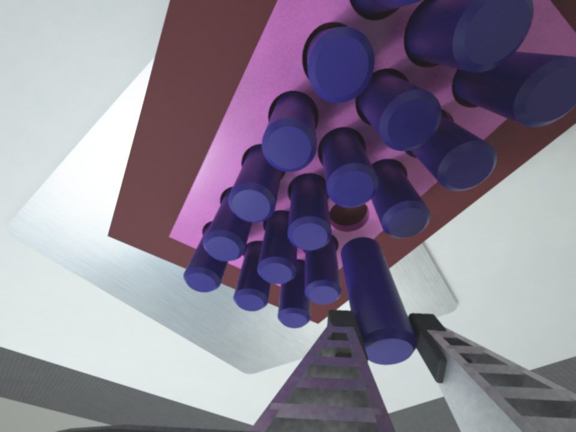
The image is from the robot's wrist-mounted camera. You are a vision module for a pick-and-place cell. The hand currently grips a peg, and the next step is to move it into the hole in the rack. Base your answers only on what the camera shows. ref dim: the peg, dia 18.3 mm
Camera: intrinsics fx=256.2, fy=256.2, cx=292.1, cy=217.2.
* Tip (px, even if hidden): (360, 250)
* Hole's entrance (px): (348, 216)
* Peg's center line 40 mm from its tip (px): (381, 327)
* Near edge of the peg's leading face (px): (357, 238)
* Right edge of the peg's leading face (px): (375, 246)
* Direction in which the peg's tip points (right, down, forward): [0.04, -0.54, 0.84]
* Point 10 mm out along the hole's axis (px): (351, 227)
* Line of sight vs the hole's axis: 36 deg
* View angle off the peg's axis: 41 deg
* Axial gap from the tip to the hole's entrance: 27.6 mm
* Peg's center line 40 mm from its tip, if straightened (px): (380, 331)
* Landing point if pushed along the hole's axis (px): (351, 215)
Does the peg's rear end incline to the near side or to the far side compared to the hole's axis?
Near side
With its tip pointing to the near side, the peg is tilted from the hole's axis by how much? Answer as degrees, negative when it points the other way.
-3
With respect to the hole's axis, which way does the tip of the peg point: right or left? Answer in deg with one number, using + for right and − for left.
-1
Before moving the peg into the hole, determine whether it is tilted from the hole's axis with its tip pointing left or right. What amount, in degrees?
Left, 1 deg
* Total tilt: 3 deg
